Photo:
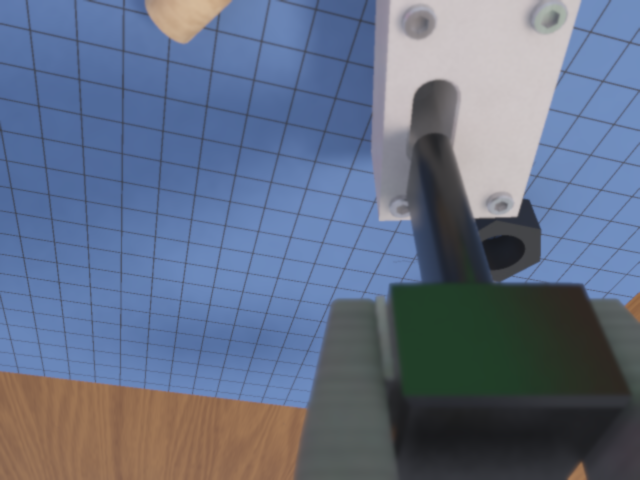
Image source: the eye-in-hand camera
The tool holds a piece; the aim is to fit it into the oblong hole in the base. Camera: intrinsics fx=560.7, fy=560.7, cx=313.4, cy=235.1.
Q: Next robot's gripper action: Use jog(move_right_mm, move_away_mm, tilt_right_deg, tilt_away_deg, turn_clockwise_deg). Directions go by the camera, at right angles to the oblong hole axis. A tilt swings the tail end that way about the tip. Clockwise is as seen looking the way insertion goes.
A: jog(3.1, -9.6, 0, 1, -3)
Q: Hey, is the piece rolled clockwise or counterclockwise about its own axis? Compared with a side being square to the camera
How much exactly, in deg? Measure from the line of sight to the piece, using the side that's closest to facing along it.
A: Clockwise, 18 degrees
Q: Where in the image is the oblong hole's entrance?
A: (432, 125)
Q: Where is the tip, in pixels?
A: (427, 168)
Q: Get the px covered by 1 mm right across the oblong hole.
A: 4.7
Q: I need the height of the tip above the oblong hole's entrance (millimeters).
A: 2 mm
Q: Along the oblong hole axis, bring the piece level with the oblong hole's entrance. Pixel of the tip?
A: (426, 162)
